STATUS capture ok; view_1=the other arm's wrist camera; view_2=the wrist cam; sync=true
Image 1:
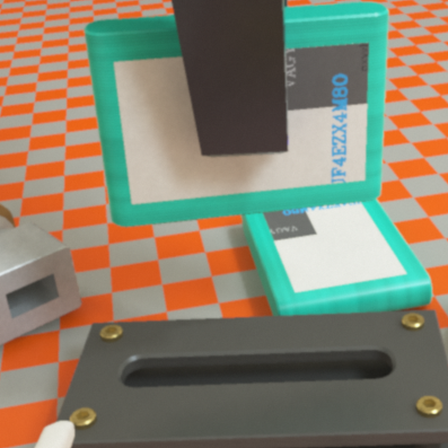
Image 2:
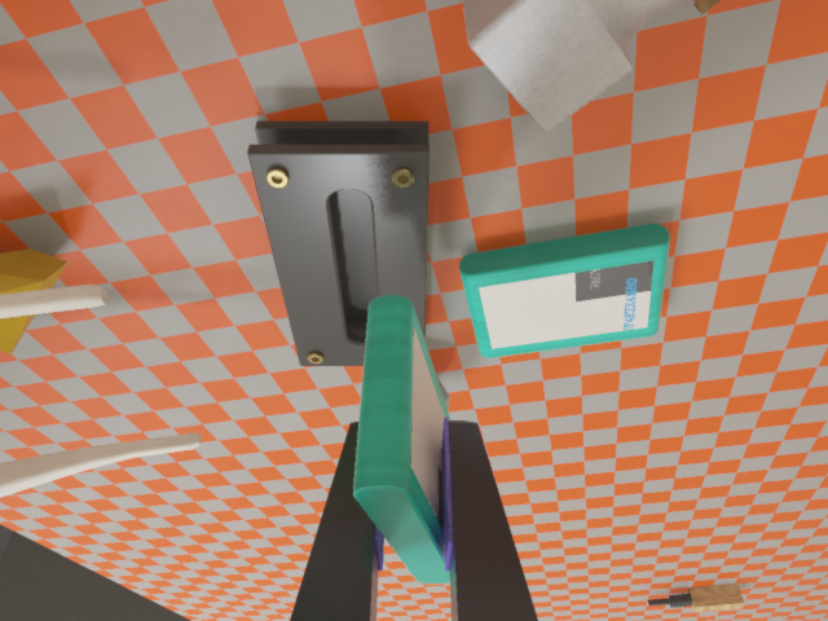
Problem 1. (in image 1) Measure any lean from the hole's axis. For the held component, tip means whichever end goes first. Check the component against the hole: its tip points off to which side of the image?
Left

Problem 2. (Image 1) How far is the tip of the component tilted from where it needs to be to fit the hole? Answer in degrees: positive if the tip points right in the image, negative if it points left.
-2°

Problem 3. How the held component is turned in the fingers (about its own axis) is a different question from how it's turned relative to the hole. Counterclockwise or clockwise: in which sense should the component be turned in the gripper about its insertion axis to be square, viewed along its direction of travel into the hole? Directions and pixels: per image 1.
Clockwise

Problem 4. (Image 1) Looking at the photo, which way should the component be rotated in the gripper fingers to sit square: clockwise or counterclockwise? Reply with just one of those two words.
clockwise

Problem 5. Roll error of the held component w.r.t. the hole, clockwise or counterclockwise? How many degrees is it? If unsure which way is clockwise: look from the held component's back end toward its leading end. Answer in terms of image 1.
Counterclockwise, 12 degrees

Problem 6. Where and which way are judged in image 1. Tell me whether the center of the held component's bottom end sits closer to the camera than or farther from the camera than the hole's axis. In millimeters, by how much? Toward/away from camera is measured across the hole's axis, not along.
Farther, 14.6 mm

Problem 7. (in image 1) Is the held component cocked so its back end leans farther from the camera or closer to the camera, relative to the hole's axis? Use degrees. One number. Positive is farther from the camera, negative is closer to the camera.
-1

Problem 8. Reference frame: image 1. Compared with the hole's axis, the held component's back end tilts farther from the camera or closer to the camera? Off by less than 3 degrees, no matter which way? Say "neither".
neither

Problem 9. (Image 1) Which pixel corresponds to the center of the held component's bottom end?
x=248, y=204

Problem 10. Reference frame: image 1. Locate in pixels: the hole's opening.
x=256, y=365

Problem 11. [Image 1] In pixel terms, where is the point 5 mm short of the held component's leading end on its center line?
x=247, y=181

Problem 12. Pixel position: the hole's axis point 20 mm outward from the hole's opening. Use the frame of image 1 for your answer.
x=247, y=281

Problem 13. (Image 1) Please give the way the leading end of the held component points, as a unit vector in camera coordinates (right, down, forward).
[0.02, 0.86, 0.51]

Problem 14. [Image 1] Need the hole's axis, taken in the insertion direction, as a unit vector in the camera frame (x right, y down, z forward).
[0.05, 0.87, 0.50]

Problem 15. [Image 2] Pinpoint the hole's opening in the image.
x=357, y=278

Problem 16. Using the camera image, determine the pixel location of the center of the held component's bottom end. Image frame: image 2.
x=415, y=371

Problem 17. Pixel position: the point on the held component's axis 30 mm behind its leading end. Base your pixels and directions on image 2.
x=413, y=505

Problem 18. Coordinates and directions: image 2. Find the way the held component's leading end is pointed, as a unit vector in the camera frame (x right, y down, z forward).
[0.02, -0.78, 0.63]

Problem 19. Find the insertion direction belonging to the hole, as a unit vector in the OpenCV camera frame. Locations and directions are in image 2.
[0.00, -0.75, 0.66]

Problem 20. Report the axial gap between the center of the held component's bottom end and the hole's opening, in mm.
28.5 mm

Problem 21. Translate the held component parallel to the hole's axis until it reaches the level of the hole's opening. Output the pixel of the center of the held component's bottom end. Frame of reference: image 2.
x=415, y=278

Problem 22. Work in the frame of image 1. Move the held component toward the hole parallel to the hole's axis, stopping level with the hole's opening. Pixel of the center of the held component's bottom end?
x=259, y=323
